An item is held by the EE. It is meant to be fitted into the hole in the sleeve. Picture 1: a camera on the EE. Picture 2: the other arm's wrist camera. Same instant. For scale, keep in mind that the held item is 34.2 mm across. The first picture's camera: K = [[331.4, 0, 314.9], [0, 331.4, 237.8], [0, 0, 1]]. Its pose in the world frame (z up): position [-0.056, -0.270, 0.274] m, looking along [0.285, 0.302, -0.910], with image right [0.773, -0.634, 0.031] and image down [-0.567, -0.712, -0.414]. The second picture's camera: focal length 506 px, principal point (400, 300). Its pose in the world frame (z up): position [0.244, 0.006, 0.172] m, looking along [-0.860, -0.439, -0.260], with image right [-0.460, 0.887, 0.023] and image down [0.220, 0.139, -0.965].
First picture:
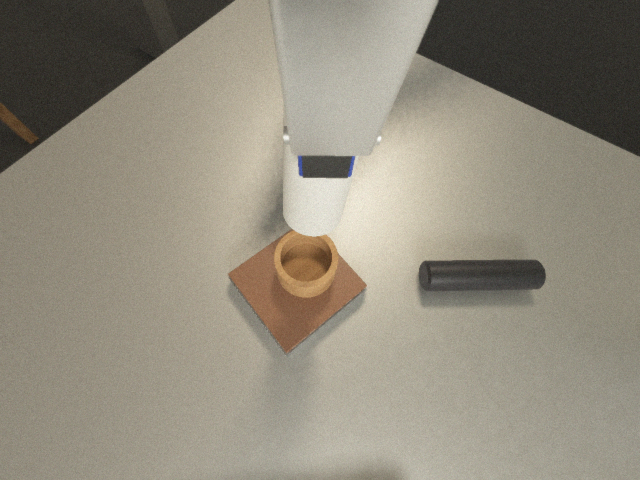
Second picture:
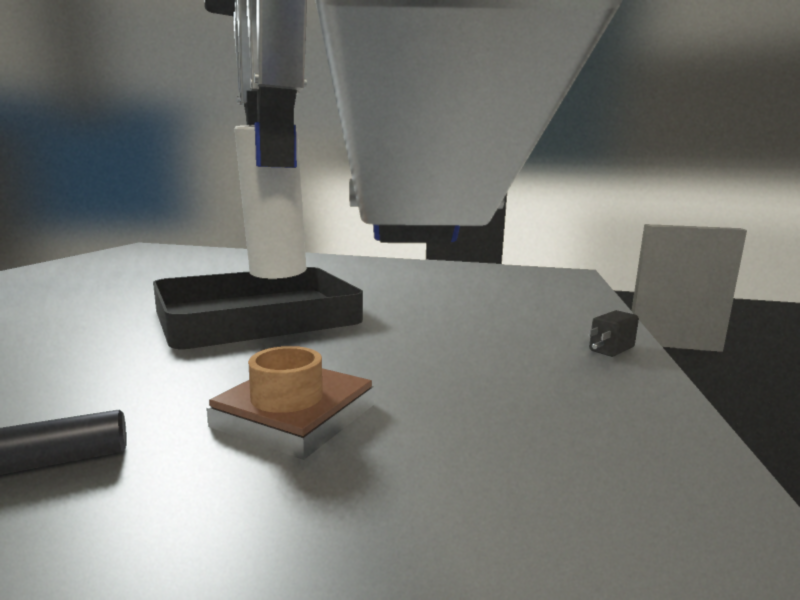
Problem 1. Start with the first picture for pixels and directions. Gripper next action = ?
Swing the item's back end 3 deg to the left and 5 deg toward the viewer, pivoting on its tip. Move the item 3.1 mm to the left and 4.8 mm toward the viewer. Then guide it straight in.
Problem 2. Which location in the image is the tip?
(312, 210)
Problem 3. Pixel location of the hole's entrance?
(306, 256)
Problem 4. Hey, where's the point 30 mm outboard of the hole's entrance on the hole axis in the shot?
(306, 239)
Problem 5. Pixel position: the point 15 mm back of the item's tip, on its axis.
(314, 194)
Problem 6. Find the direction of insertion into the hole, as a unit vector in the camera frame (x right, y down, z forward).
[-0.03, 0.41, 0.91]
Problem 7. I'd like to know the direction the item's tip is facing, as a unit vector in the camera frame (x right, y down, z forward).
[-0.09, 0.49, 0.87]
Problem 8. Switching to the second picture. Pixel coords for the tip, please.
(278, 269)
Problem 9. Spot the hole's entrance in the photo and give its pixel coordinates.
(285, 358)
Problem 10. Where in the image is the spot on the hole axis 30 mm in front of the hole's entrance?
(283, 314)
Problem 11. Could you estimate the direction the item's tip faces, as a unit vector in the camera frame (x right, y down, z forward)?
[-0.01, 0.93, 0.36]
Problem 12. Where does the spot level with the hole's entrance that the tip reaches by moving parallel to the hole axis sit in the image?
(281, 361)
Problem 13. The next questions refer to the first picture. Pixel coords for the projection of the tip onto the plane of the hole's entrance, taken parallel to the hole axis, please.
(310, 250)
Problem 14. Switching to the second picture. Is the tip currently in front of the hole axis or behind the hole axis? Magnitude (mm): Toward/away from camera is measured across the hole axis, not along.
5.2 mm in front
